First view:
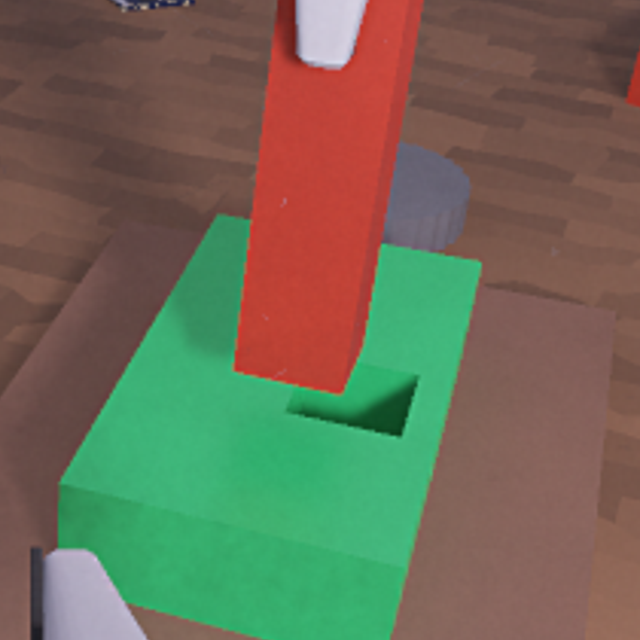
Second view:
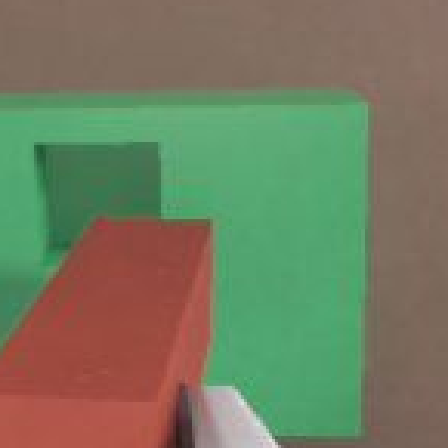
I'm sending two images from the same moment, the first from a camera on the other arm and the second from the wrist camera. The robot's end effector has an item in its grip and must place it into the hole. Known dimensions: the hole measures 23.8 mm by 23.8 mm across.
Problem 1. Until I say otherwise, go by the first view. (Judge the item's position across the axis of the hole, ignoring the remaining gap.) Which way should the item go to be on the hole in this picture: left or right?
right

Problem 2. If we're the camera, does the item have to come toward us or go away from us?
away from us

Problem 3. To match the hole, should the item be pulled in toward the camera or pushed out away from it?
Pushed out

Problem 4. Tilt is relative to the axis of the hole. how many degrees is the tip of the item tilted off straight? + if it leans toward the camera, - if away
+5°

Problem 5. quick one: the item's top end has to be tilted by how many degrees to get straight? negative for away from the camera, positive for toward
+5°

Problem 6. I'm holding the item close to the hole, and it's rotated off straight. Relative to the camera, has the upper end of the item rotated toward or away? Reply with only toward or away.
away
